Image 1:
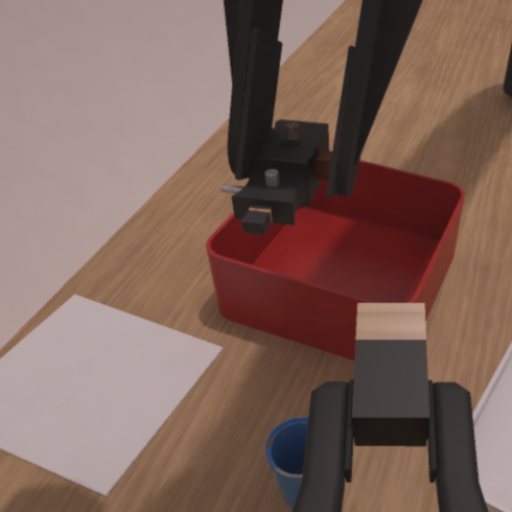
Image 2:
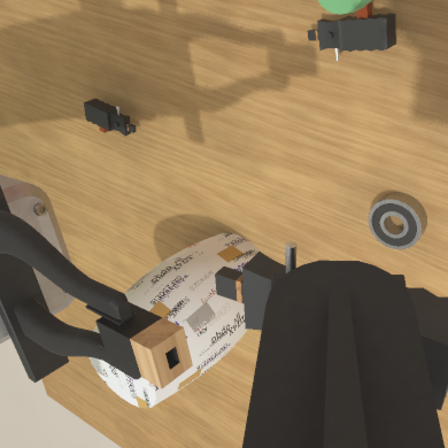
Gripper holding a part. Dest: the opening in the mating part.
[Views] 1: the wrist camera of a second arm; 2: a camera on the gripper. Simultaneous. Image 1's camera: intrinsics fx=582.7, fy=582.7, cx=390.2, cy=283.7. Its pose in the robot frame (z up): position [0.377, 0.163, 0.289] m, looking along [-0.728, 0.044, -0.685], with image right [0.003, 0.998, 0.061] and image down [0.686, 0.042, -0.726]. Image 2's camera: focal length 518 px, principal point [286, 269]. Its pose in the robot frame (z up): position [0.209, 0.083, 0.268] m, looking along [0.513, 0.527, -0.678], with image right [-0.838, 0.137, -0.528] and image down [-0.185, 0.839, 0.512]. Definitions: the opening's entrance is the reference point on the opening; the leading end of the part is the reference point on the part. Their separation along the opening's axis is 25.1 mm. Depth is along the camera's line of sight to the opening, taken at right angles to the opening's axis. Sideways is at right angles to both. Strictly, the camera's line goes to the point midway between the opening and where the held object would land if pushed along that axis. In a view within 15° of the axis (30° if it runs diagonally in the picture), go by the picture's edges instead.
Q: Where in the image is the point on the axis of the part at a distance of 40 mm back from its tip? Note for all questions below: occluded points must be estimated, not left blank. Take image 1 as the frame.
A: [299, 150]
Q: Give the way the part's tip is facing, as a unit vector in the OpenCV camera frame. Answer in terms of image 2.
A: [-0.89, -0.27, 0.38]
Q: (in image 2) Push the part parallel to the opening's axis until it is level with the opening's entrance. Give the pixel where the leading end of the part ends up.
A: [142, 252]
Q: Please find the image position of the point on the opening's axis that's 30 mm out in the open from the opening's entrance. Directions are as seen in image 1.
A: [391, 215]
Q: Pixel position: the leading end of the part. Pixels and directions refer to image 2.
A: [219, 280]
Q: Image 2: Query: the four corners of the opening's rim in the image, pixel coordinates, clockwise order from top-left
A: [165, 353], [175, 346], [179, 362], [169, 370]
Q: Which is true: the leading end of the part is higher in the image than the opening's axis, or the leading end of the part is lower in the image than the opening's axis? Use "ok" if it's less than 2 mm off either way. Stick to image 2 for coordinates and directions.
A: higher
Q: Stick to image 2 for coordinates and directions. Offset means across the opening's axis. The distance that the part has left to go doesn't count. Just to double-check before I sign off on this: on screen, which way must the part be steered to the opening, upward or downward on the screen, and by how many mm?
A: Downward, 20.0 mm
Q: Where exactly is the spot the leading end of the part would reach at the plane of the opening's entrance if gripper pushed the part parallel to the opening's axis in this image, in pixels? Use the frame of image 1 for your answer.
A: [232, 317]
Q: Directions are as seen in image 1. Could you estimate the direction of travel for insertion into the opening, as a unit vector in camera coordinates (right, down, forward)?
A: [0.00, 0.76, -0.65]
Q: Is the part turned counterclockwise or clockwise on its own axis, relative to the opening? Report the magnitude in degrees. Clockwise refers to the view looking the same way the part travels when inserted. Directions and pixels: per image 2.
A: counterclockwise, 1°
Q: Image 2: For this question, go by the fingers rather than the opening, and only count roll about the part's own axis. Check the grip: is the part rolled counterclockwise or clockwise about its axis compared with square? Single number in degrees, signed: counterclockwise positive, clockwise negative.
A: -6
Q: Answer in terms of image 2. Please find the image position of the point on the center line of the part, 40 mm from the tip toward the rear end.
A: [417, 345]
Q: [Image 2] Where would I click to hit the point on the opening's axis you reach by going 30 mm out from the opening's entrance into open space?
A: [259, 403]
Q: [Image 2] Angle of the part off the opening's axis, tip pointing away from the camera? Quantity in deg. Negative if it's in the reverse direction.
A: -13
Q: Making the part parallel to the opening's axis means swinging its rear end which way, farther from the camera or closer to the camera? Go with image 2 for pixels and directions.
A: closer
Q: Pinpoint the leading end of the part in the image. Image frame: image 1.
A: [252, 228]
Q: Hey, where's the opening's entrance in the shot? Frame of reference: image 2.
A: [172, 358]
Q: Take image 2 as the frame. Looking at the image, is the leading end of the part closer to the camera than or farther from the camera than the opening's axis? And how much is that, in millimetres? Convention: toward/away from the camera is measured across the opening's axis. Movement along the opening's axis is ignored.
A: closer, 23.9 mm
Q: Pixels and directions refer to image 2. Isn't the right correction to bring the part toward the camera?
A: No
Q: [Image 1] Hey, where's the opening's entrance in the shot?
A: [391, 320]
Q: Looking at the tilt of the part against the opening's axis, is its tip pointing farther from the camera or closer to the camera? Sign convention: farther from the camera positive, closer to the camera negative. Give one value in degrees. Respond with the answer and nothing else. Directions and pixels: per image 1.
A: -10
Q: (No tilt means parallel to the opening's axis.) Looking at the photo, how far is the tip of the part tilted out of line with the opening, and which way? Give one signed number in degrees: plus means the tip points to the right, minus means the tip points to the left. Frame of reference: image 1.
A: -10°
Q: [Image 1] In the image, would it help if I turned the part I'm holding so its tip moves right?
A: Yes
